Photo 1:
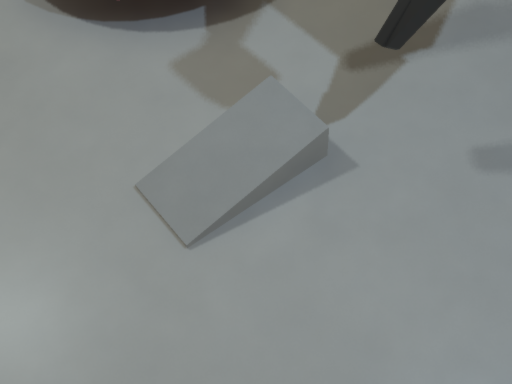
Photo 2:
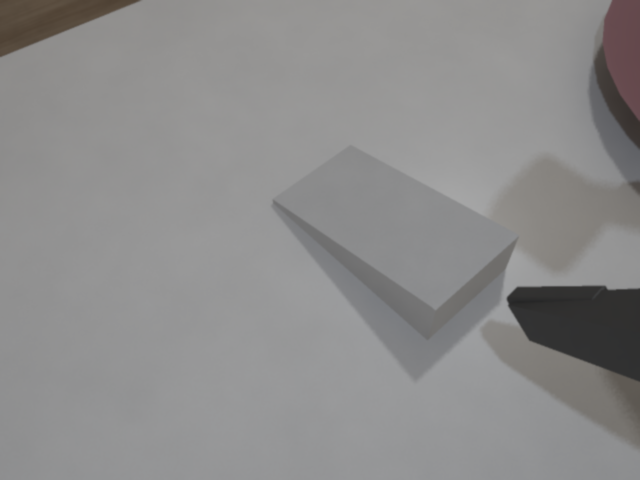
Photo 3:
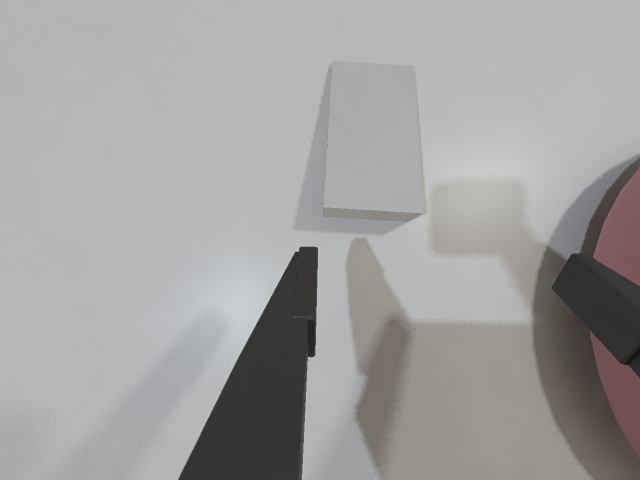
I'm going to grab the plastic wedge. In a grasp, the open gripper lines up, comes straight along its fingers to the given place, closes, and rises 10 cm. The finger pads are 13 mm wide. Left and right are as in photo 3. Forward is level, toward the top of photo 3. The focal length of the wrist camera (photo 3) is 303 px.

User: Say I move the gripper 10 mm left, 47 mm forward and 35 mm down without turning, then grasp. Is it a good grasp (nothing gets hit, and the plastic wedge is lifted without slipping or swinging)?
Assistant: No

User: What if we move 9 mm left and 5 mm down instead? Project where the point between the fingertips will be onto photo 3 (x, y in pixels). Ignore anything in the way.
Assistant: [410, 268]

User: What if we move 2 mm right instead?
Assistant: [444, 268]

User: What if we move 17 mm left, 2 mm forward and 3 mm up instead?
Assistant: [393, 263]

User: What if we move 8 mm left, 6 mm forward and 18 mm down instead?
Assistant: [402, 255]

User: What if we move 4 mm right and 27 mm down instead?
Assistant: [422, 269]

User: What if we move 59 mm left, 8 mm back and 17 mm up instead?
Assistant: [261, 294]
